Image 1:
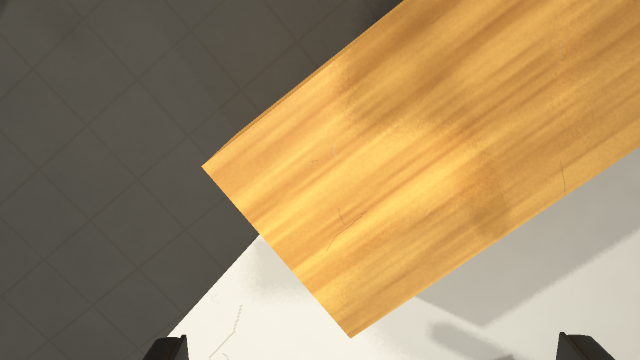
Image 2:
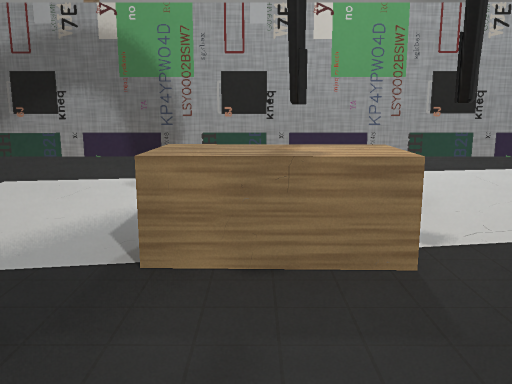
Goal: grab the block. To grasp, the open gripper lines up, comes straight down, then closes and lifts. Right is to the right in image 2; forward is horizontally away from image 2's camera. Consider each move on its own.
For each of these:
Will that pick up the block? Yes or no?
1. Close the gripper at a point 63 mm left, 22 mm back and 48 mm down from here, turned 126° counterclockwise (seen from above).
Yes
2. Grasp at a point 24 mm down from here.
No
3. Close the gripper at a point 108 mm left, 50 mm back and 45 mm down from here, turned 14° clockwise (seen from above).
No
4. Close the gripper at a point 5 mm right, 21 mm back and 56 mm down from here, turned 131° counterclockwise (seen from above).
Yes
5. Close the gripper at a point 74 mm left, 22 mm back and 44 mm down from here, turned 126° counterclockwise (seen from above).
Yes
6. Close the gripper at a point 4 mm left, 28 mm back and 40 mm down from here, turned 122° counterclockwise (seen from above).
Yes
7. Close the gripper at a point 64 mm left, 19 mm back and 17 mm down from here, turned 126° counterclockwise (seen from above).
No
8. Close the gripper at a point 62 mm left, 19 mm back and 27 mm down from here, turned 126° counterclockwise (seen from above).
Yes
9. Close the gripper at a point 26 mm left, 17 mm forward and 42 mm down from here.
No
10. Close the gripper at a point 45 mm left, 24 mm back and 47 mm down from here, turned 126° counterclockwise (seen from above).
Yes
